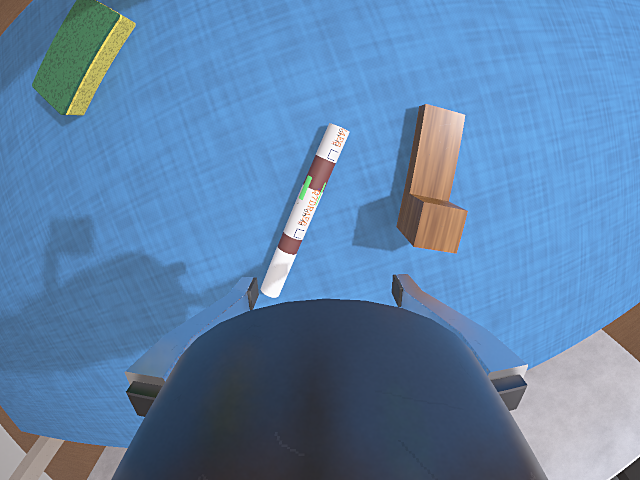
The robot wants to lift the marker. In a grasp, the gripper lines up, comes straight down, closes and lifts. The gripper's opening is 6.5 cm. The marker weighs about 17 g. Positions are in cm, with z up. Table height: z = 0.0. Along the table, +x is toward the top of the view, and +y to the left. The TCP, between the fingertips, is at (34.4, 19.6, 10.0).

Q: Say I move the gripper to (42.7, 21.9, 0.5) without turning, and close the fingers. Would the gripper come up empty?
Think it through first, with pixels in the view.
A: Open fingertips: (249, 124) and (337, 120)
Their height above the table: 0.5 cm
Way in: clear.
The fingers overlap it by 1.1 cm from their tips.
They only catch its edge, so the first finger pushes it aside.
Answer: Yes.

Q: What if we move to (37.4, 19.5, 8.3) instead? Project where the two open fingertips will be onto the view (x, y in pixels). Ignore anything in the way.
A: (263, 217) and (391, 215)

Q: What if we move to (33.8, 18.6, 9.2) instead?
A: (282, 290) and (407, 286)

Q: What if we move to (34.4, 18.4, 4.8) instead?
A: (292, 250) and (393, 248)

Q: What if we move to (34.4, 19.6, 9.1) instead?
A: (261, 278) and (388, 275)
